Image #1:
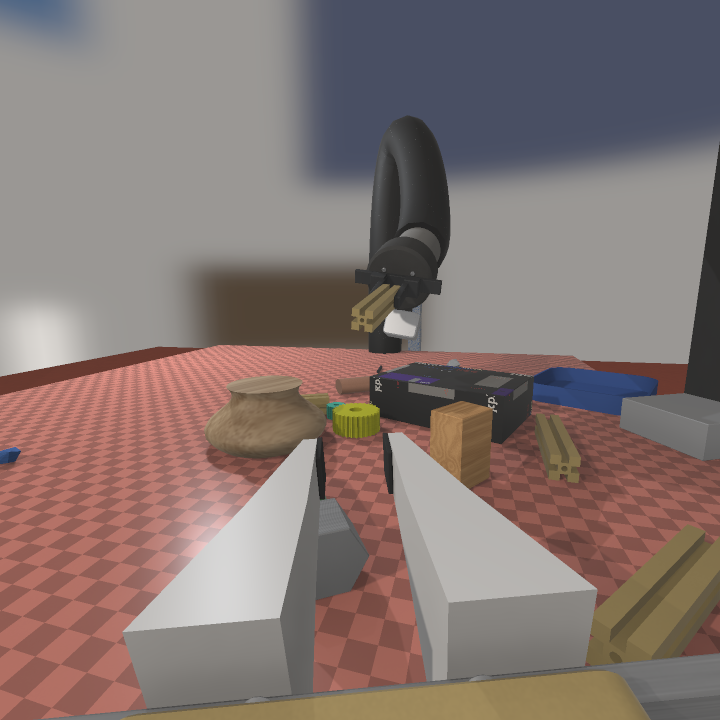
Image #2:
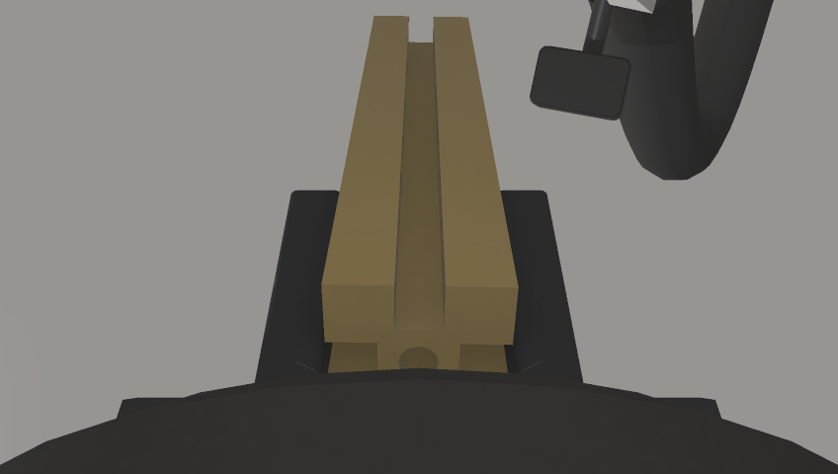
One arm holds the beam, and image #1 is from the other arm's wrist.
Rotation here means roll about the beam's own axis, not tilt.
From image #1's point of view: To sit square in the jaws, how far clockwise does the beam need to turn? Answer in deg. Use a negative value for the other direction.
1
